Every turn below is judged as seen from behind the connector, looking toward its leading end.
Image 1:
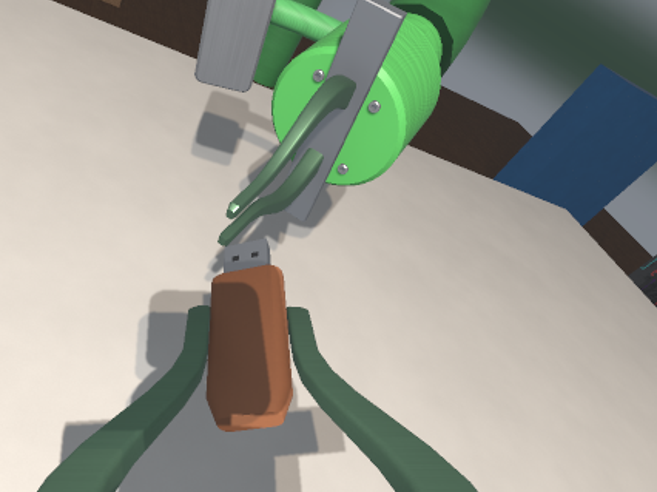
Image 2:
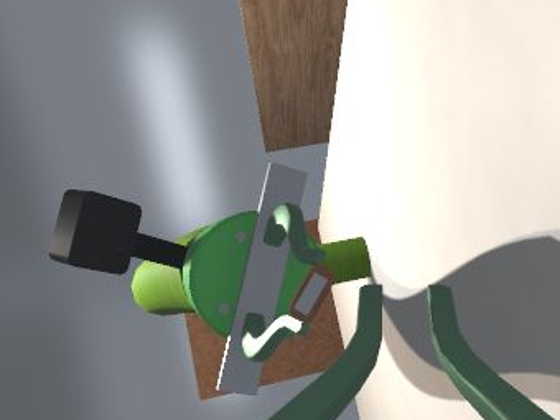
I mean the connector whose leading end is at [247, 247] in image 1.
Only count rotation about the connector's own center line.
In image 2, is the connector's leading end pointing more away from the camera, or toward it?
Toward
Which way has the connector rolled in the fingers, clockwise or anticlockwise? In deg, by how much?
17° anticlockwise
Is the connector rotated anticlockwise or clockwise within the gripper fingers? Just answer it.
Anticlockwise
